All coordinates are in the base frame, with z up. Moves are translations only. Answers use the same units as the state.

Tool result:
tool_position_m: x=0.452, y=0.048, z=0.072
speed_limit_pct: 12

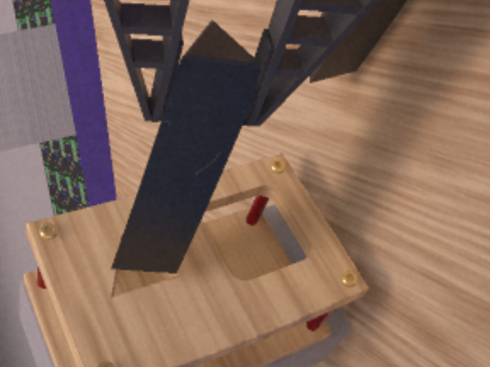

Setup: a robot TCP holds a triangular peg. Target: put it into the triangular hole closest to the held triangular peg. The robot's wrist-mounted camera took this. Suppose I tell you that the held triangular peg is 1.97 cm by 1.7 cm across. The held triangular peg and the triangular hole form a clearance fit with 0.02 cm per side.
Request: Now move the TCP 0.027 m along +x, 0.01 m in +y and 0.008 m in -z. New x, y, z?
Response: x=0.479, y=0.058, z=0.064
